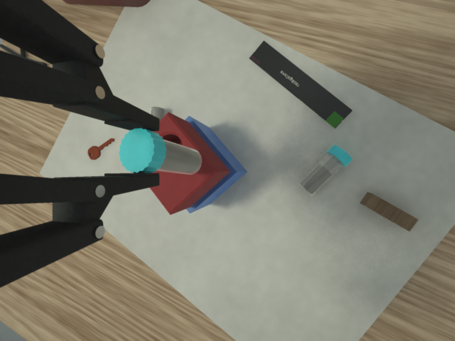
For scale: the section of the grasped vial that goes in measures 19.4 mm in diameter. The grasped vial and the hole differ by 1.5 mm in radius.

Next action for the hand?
Swing the grasped vial's rear end 3° down in the image and 9° toward the camera, pivoting on its tip. Move the grasped vial 8.5 mm up in the image and 25.4 mm away from the camera. Then guide it straight in.
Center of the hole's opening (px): (168, 147)
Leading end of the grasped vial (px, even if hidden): (191, 161)
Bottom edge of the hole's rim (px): (167, 160)
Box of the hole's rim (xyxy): [156, 133, 181, 161]
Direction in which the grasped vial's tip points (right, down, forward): [0.39, 0.08, 0.92]
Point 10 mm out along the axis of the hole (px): (162, 146)
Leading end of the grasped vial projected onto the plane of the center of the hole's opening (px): (196, 162)
